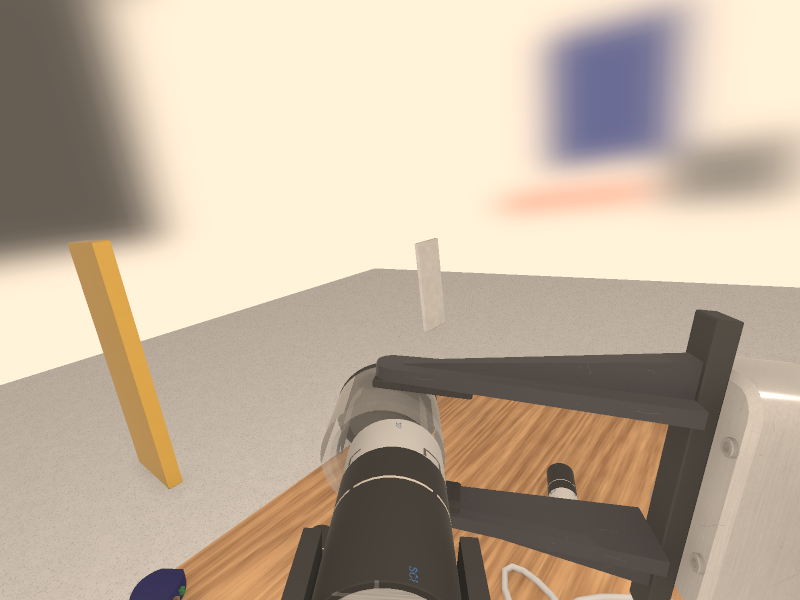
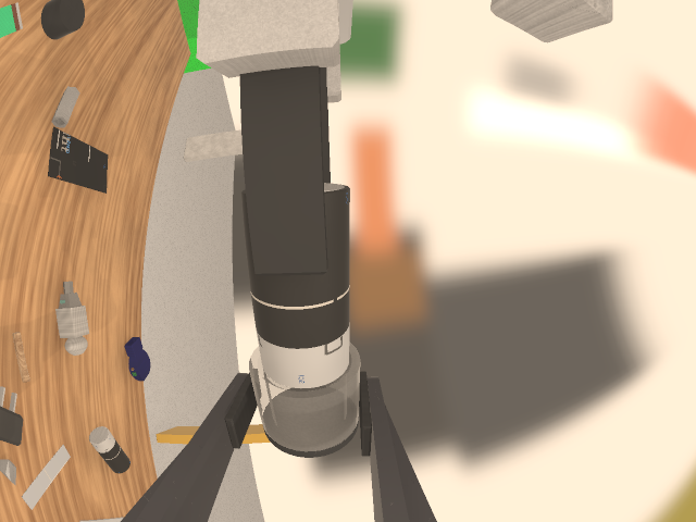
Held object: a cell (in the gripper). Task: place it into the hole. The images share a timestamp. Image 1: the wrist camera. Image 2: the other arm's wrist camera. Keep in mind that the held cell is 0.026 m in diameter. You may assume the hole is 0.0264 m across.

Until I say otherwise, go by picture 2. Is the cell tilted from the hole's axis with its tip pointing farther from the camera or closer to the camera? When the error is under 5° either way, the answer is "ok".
ok

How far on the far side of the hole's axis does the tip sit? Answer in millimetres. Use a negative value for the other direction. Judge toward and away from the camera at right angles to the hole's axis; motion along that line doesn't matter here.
-3.6

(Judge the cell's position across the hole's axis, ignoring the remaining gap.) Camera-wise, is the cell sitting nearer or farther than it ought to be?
nearer
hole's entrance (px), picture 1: (382, 458)
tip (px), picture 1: (394, 461)
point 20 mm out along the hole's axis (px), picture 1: (377, 509)
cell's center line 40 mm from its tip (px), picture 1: (387, 592)
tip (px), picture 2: (305, 360)
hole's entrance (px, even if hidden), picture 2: (304, 359)
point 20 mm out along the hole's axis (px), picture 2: (299, 302)
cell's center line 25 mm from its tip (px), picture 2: (299, 283)
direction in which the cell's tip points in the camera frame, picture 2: [0.00, 0.94, 0.33]
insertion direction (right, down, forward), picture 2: [0.00, 0.94, 0.34]
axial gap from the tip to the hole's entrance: 2.3 mm
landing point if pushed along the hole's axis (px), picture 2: (306, 366)
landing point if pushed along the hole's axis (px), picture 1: (395, 456)
